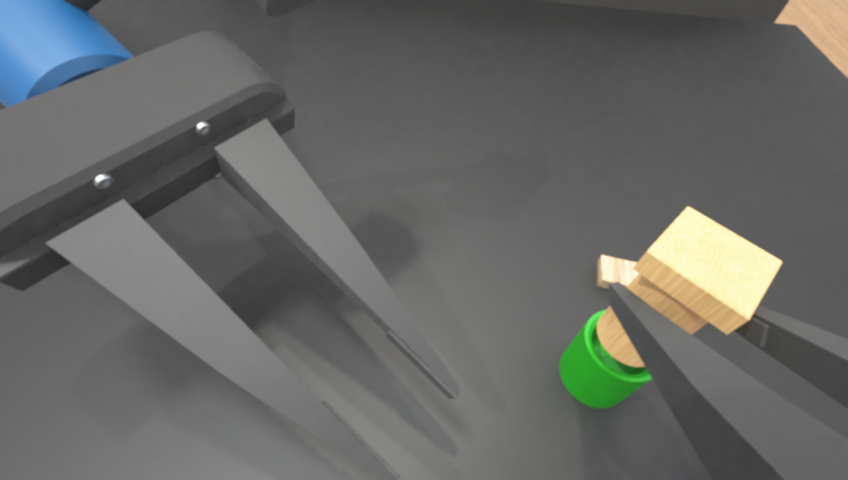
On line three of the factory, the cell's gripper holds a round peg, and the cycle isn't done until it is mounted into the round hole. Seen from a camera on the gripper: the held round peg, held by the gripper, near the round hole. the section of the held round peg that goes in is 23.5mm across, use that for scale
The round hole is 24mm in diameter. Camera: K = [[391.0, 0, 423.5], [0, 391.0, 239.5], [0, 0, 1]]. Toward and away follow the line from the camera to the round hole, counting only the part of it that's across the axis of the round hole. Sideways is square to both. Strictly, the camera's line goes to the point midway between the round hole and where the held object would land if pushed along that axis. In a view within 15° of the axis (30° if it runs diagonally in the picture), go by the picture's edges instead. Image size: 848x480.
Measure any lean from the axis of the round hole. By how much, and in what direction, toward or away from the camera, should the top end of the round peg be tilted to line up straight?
3° toward the camera

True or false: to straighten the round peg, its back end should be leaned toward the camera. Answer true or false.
true

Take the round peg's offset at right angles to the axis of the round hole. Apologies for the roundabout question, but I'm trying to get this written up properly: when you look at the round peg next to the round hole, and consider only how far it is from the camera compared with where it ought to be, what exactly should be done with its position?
Move it farther from the camera

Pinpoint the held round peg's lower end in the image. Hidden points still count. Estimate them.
[627, 336]

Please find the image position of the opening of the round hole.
[623, 343]

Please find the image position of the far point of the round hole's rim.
[640, 327]

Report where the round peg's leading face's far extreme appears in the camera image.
[644, 320]

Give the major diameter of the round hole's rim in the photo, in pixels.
67 px

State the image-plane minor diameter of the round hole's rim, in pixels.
48 px

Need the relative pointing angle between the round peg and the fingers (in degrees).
55°

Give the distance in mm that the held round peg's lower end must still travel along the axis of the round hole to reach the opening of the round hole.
10.0 mm

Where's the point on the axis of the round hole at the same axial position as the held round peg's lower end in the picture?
[634, 332]

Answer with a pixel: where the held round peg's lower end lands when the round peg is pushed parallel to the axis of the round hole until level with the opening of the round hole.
[616, 347]

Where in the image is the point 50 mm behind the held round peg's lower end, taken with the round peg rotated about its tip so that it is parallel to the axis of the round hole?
[703, 261]
